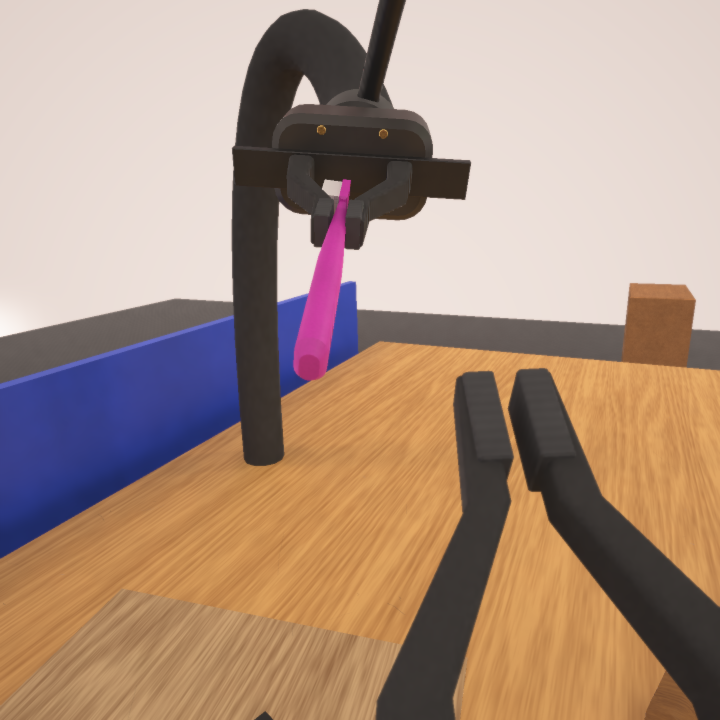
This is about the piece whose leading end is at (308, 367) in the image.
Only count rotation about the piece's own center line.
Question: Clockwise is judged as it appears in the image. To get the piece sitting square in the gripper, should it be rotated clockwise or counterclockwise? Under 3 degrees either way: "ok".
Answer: counterclockwise

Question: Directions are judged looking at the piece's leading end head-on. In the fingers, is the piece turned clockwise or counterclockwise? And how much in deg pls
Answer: 4.1 degrees clockwise

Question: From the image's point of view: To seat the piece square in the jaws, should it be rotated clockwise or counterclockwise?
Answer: counterclockwise
